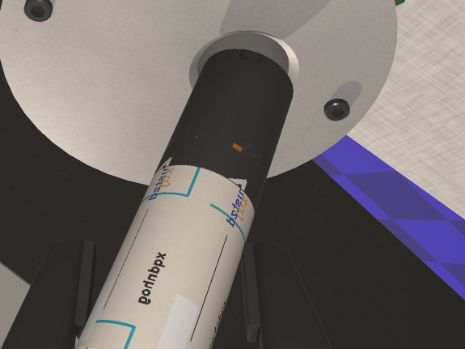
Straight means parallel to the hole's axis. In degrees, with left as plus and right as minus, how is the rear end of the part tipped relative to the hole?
+20°
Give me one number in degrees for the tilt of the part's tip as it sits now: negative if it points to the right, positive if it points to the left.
-20°
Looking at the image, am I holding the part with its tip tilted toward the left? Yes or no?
No
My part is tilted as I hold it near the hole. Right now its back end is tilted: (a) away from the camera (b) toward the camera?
a
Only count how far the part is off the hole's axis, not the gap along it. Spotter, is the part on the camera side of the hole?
Yes
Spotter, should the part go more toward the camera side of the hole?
No
